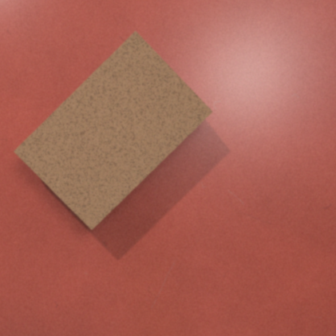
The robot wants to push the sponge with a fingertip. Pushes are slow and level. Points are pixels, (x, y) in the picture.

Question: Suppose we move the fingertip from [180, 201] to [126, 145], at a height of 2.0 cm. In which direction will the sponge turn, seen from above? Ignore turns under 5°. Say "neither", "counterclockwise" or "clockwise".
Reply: neither
